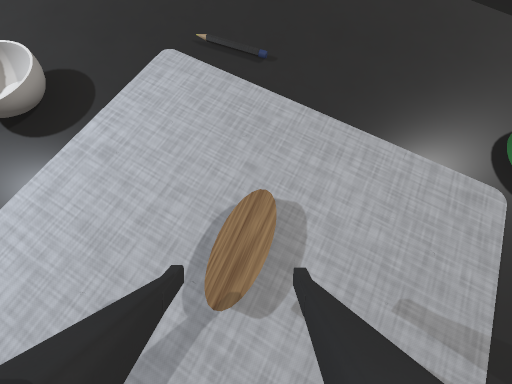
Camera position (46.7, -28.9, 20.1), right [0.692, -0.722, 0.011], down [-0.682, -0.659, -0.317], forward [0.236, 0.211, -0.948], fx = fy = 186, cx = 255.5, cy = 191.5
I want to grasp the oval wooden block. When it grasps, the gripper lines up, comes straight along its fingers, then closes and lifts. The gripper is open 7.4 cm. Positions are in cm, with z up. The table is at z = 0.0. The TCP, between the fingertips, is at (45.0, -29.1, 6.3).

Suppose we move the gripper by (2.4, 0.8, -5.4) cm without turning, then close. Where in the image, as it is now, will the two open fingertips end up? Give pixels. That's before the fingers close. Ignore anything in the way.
(216, 243) and (291, 244)

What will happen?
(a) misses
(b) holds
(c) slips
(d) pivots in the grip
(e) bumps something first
e
